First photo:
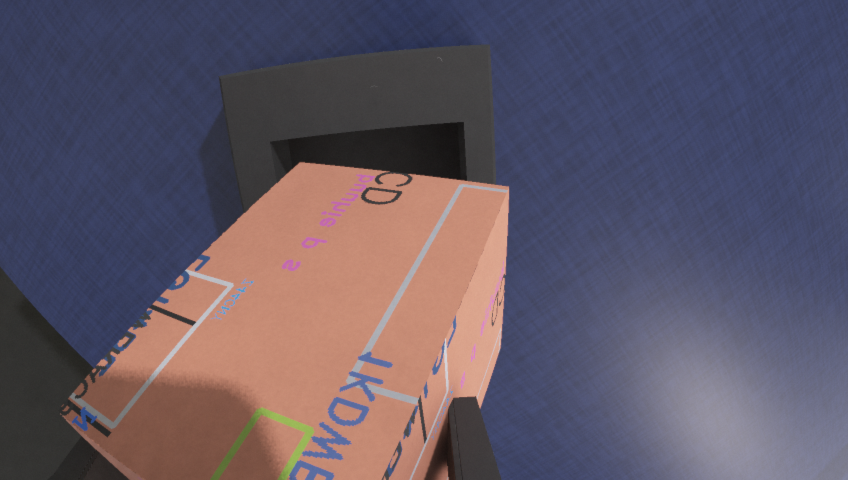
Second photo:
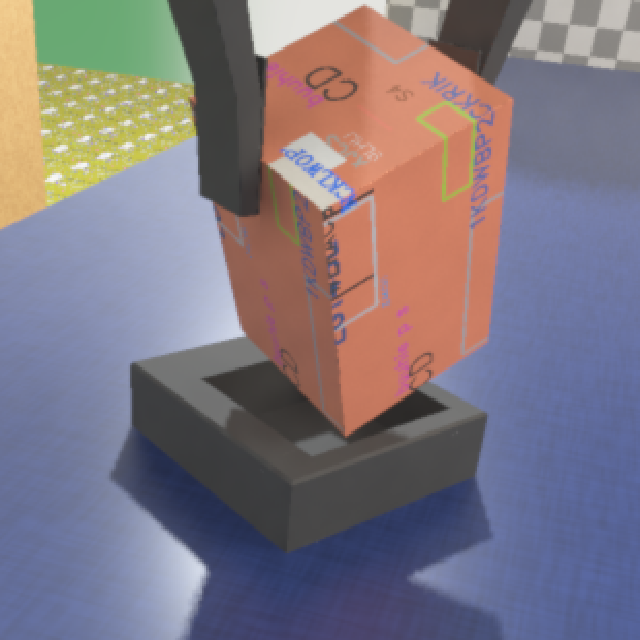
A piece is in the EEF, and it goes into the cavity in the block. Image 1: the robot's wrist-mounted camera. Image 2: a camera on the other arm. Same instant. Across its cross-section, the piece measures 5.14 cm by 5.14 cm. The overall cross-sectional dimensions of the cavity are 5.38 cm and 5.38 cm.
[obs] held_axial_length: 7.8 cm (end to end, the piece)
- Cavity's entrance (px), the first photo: (375, 222)
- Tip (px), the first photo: (405, 260)
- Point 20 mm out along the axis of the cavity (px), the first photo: (370, 251)
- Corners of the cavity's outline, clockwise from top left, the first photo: (269, 141), (463, 121), (472, 295), (302, 308)
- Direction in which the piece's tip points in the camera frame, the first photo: [0.35, -0.59, 0.73]
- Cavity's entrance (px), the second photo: (324, 393)
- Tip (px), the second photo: (361, 335)
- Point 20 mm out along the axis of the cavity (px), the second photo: (331, 331)
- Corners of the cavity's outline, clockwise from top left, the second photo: (200, 378), (334, 342), (451, 408), (311, 456)
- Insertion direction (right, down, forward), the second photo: [-0.07, 0.83, 0.55]
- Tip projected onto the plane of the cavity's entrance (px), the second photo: (354, 392)
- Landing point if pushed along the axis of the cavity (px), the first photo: (406, 232)
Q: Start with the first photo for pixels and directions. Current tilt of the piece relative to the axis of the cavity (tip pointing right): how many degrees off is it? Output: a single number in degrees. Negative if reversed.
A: 20
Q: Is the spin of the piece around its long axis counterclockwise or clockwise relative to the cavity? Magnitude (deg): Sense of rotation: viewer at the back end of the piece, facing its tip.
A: 3° clockwise
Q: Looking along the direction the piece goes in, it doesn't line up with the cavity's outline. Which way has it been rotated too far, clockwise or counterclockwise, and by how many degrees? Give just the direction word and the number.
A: clockwise 3
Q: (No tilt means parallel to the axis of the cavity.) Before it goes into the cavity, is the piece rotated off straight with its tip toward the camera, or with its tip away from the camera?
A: It's rotated with its tip toward the camera.
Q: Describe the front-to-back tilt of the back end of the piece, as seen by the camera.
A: Leaning away from the camera
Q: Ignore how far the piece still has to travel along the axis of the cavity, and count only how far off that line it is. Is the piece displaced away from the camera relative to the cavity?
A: Yes
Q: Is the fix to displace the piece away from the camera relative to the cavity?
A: No
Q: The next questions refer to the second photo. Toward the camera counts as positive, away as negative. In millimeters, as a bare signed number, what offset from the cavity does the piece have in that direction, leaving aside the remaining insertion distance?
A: -2.9
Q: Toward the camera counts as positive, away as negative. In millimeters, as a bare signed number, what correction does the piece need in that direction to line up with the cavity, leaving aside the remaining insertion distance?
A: 2.9
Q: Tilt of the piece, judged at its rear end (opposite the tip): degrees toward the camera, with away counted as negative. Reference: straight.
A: 26°
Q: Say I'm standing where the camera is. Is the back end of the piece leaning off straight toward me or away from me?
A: Toward
